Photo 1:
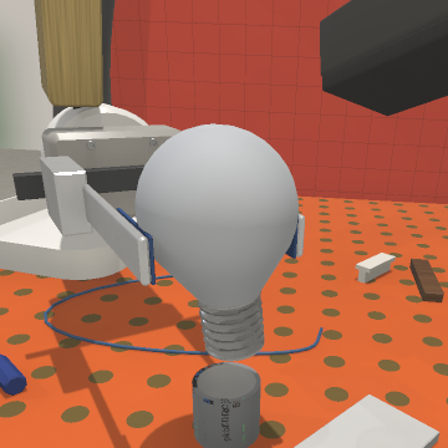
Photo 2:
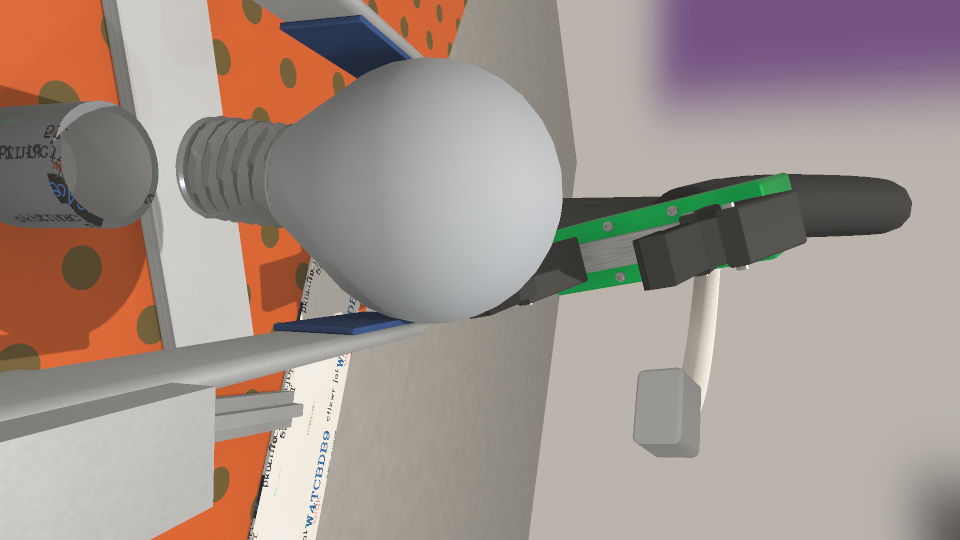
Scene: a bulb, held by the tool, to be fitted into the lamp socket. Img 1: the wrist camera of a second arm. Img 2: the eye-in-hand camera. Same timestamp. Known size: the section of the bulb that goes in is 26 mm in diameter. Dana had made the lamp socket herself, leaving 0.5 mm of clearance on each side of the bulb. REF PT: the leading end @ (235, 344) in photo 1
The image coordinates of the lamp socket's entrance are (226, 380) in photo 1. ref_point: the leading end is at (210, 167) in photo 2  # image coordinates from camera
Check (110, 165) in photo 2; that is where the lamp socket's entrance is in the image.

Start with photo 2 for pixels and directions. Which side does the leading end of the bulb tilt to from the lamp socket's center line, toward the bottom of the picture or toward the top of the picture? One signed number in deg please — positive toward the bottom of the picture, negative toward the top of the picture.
-7

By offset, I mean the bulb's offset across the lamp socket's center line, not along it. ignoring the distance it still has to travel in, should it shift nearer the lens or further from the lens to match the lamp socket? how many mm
nearer the lens, 7.8 mm

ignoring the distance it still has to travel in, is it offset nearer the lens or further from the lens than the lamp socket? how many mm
further from the lens, 7.8 mm

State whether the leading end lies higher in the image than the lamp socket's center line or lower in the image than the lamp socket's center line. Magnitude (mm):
lower, 1.1 mm
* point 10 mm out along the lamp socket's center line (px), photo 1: (226, 362)
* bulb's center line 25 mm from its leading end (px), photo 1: (228, 292)
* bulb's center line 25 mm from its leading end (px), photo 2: (297, 177)
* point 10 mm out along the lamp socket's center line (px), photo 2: (142, 164)
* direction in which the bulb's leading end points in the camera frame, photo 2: [-0.95, -0.14, 0.27]
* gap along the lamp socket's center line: 23.3 mm
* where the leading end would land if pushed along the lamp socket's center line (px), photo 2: (135, 169)
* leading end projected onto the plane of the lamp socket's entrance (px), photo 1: (235, 389)
